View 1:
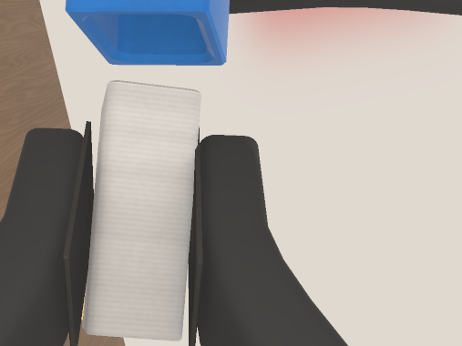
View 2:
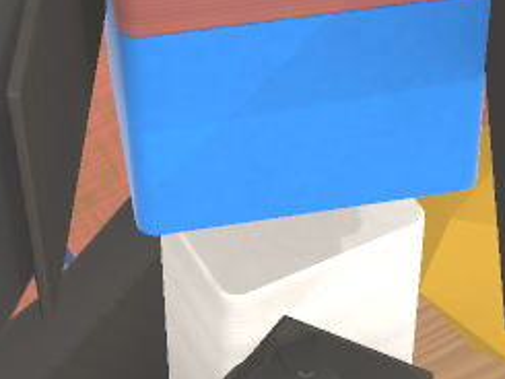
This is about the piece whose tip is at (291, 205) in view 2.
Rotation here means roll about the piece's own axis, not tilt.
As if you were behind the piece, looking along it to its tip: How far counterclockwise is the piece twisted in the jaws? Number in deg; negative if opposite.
-7
